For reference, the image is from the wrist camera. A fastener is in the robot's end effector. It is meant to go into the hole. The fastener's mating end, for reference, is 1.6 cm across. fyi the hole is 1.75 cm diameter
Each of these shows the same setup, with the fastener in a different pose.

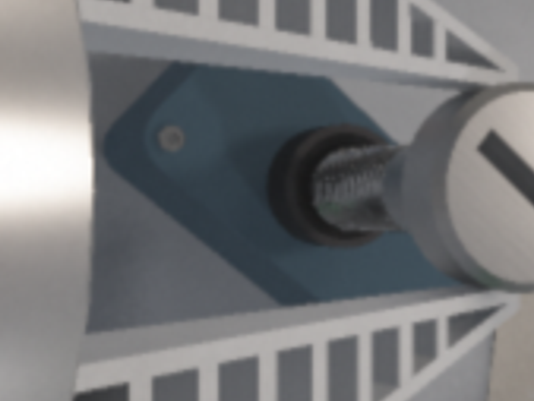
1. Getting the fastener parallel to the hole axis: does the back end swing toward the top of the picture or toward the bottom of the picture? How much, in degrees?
0 degrees

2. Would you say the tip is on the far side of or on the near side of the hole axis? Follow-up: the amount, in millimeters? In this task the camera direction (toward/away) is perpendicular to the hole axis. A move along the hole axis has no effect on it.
Near side, 0.3 mm

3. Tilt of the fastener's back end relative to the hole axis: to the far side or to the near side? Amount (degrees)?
0 degrees
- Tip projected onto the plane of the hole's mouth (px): [346, 189]
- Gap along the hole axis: 1.1 mm

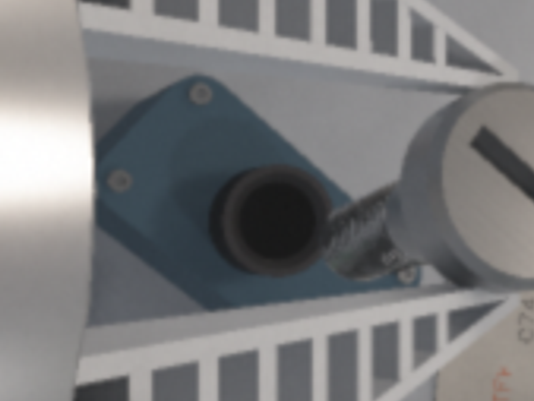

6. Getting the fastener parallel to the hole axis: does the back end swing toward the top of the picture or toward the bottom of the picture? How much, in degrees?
Down, 8 degrees

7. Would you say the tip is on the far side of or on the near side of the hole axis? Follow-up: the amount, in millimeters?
Far side, 5.5 mm

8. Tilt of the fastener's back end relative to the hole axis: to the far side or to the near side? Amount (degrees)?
Near side, 1 degree
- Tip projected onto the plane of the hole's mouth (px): [304, 240]
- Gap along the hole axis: 30.1 mm

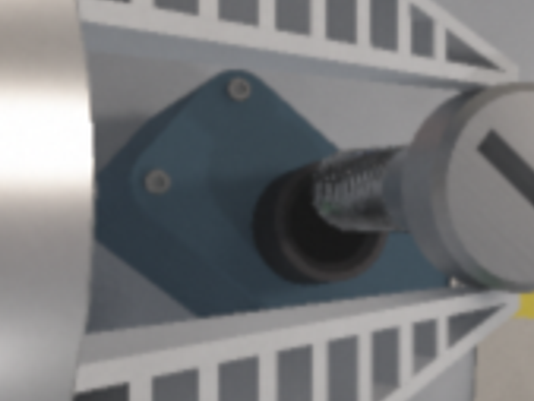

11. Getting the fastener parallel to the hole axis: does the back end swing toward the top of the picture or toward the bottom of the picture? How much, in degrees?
Up, 6 degrees

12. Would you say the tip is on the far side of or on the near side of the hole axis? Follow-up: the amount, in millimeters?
Far side, 1.6 mm

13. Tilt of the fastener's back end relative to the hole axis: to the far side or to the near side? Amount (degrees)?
Near side, 6 degrees
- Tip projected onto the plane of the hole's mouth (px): [334, 193]
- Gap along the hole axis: 6.4 mm

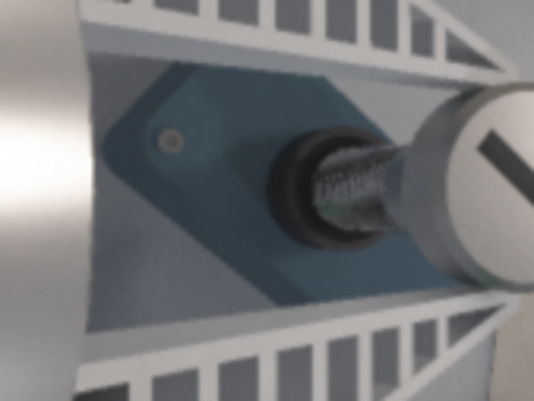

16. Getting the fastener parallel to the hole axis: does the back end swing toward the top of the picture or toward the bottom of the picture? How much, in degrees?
0 degrees

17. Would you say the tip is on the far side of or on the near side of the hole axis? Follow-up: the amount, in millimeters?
Far side, 0.1 mm

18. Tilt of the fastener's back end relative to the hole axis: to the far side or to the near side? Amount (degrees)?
0 degrees
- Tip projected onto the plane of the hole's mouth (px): [348, 188]
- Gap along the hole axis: 0.2 mm

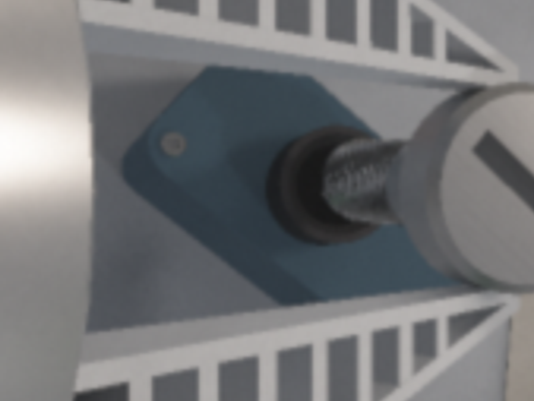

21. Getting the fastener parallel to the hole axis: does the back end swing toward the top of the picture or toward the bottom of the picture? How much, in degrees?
Up, 6 degrees

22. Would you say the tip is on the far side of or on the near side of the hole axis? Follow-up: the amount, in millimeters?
Far side, 0.2 mm
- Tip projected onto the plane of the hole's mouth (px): [341, 184]
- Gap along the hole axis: 11.1 mm

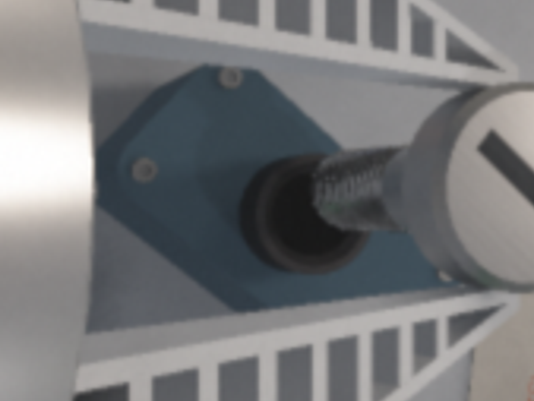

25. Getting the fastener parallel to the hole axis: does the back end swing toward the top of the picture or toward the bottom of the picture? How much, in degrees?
Up, 1 degree

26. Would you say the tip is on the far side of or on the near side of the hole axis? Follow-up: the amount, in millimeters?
Far side, 3.0 mm

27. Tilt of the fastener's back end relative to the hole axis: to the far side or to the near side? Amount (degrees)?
0 degrees
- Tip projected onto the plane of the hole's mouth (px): [330, 190]
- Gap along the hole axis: 9.5 mm

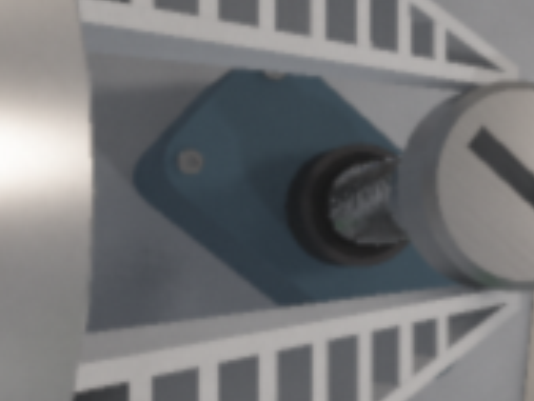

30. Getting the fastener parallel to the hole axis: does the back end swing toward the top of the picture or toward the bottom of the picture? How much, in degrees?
0 degrees

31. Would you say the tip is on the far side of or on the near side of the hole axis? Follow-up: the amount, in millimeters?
Far side, 0.1 mm

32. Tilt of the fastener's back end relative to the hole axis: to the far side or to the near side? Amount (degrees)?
0 degrees
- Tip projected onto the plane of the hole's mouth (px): [363, 204]
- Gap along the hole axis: 0.6 mm

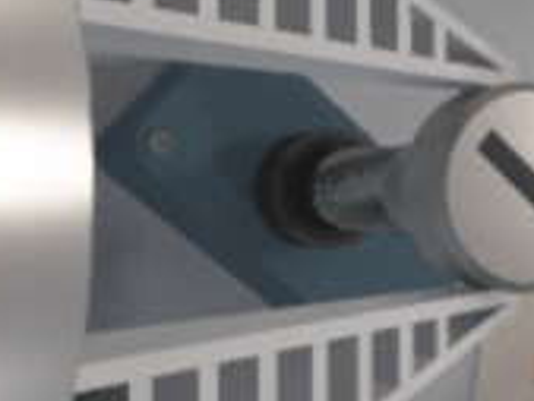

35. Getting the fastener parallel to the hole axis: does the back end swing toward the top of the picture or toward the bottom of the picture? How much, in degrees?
0 degrees

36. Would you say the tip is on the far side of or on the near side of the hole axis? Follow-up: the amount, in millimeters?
0.0 mm

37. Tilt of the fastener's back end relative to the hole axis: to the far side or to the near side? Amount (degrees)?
0 degrees
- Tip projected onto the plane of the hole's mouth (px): [332, 189]
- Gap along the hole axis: 8.7 mm
